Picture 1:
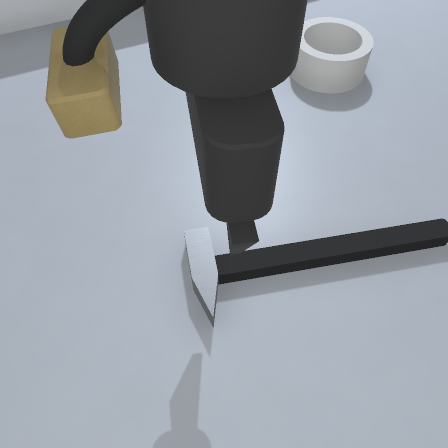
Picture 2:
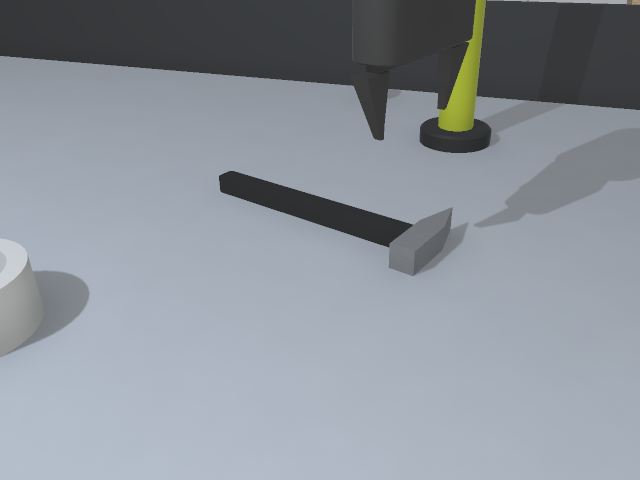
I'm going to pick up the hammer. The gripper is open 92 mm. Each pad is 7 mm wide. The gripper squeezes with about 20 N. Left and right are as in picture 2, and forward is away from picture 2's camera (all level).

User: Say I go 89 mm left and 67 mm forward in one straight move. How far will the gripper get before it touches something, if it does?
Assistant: All the way
